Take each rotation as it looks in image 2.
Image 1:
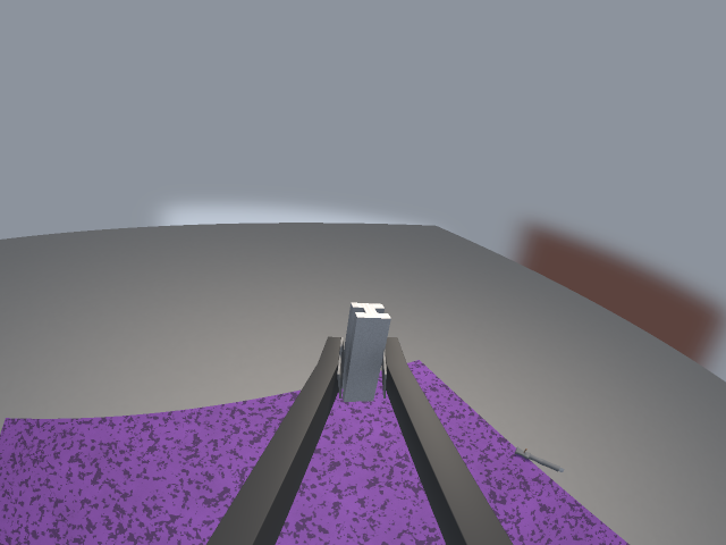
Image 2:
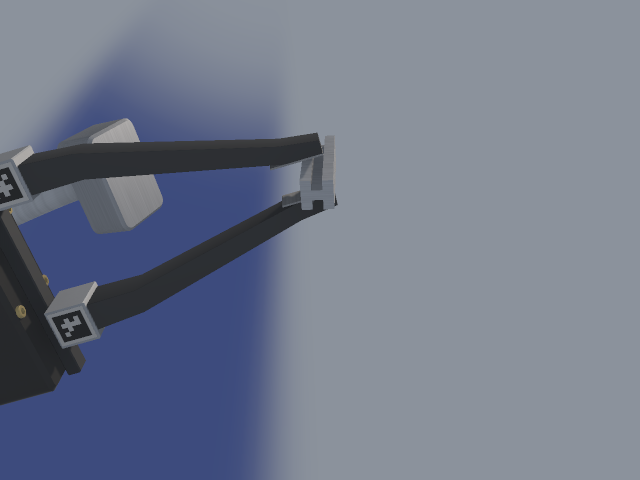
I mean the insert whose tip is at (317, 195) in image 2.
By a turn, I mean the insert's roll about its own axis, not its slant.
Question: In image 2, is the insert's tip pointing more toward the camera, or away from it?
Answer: Toward
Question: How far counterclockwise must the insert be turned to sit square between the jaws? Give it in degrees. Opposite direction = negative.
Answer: 13
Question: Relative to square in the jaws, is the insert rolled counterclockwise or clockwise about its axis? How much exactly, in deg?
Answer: Clockwise, 13°
